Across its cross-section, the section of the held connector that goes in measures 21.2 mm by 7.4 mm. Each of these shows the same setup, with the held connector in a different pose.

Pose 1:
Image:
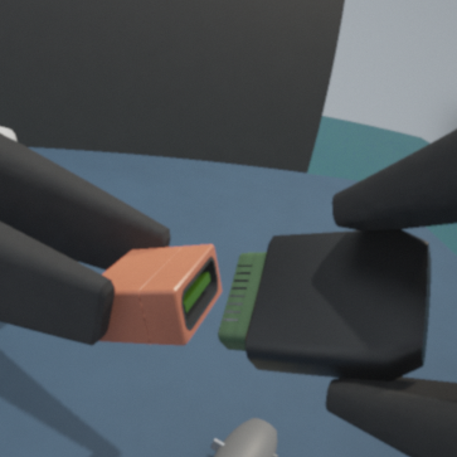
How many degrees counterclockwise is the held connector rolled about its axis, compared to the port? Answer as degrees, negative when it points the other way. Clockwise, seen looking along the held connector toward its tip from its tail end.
35.2

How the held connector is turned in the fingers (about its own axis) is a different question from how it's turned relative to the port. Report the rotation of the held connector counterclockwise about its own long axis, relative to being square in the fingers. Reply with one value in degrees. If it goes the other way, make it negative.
-27.8

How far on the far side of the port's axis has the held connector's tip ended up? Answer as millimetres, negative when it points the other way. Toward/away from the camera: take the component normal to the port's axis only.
-4.3

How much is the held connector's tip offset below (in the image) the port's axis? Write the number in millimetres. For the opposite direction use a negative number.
2.2
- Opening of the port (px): (201, 291)

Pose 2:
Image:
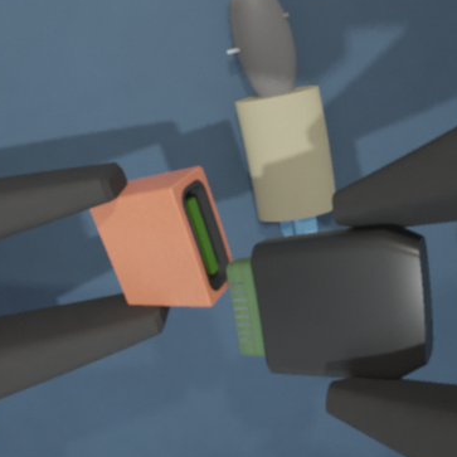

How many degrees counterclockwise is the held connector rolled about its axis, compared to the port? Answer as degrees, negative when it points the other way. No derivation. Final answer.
-14.3

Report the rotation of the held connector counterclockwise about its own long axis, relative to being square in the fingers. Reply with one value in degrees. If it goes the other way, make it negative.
18.5

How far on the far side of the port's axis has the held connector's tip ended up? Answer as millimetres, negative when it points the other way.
8.1

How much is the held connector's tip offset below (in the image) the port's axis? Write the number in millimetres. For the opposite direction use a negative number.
15.5
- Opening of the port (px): (207, 235)
